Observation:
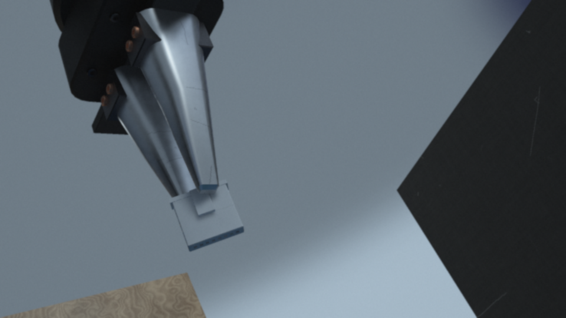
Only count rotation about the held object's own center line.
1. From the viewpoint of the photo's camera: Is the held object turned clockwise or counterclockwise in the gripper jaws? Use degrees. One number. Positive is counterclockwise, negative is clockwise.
31

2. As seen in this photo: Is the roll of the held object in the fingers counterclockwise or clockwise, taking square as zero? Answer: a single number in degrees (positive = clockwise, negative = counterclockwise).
-31

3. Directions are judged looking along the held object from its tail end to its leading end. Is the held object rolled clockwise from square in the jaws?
yes

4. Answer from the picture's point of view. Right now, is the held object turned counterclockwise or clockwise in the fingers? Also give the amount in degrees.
counterclockwise, 31°
